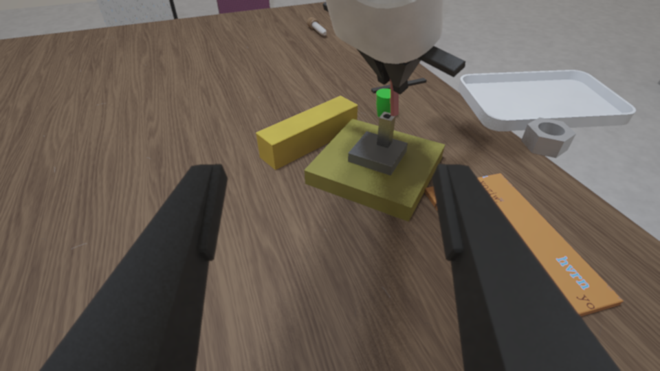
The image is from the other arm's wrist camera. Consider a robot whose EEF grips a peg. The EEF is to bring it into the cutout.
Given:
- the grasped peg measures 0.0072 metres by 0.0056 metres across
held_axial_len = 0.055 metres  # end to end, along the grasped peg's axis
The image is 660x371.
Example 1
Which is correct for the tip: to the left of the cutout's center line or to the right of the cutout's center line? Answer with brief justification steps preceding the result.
Tip at (394, 114), cutout at (387, 116)
Gap along the axis ≈ 3.0 mm
Pushed straight in, it lands at (394, 118)
Its miss has a component of 6.9 px to the right
Scale that way ≈ 1.16 px/mm
Offset = 6.9 / 1.16 = 5.9 mm
Answer: Right
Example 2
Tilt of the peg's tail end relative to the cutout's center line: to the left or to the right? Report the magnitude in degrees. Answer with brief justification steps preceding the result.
Tip at (394, 114)
20 mm back along its center line: (394, 92)
If it were straight, that would be at (397, 93)
The difference has a component of 3.1 px to the left
At about 1.22 px/mm, that's 3.1 / 1.22 = 2.5 mm
Its tail end leans asin(2.5 / 20) = 7° that way, so its tip points to the right
Answer: Left, 7°
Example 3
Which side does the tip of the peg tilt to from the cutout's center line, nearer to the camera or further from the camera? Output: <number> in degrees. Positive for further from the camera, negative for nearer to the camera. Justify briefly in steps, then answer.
If it were straight, the peg would be seen about 60° from end-on
It's seen about 70° from end-on
Its tail end leans 70 - 60 = 10° further from the camera, so its tip points nearer to the camera
Answer: -10
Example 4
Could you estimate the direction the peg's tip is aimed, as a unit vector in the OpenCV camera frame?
[0.10, 0.86, 0.51]
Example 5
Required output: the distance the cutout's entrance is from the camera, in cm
33.5 cm
